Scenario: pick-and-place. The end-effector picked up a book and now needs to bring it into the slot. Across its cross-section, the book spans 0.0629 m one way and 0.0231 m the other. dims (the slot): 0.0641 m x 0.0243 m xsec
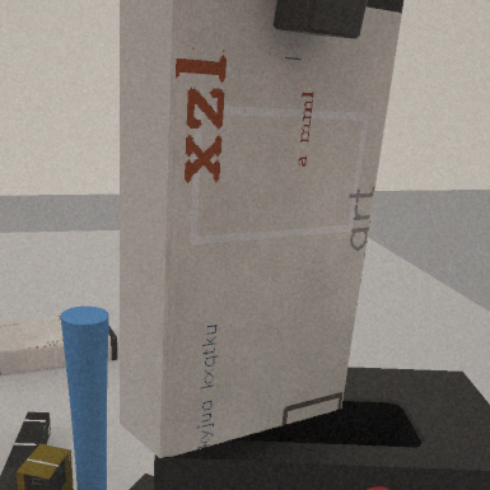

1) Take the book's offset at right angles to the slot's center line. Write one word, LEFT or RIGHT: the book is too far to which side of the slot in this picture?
LEFT
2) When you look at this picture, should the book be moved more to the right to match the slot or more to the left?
right
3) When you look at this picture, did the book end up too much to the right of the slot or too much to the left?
left
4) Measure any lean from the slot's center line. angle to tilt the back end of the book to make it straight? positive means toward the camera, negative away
+6°
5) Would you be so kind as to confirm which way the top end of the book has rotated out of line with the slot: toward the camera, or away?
Away
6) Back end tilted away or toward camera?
away
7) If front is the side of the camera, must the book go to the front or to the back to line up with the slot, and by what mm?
To the back, 7.6 mm.
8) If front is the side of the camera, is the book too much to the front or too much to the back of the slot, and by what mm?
Too much to the front, 7.6 mm.
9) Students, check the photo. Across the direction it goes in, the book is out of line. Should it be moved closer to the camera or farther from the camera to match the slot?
Farther
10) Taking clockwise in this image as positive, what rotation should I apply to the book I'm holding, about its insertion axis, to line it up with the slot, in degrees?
+33°
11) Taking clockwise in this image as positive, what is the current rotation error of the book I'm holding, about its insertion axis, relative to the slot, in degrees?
-33°
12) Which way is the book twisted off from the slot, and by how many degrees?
Counterclockwise, 33°
